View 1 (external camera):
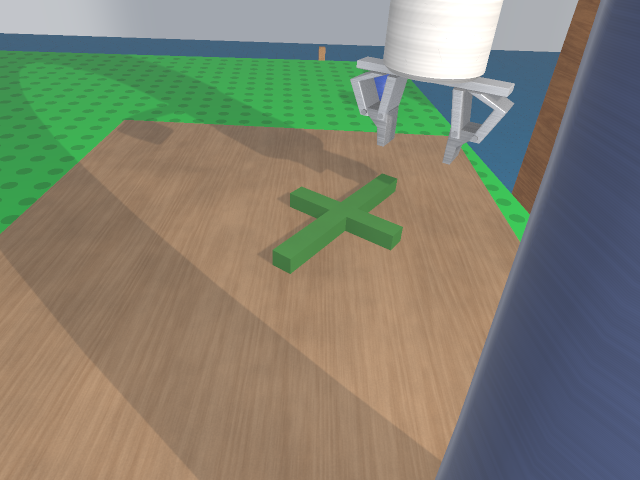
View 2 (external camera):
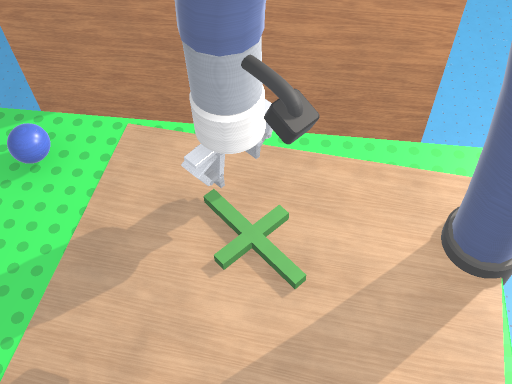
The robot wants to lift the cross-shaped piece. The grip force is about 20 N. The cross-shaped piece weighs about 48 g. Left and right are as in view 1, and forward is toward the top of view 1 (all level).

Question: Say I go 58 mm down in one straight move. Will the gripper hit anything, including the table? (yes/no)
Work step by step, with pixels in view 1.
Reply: Path of the gripper's tip: (417, 149) to (405, 209)
Height above the table: 54 mm to -4 mm
After 41 mm, a finger hits the cross-shaped piece at (387, 180).
Answer: yes
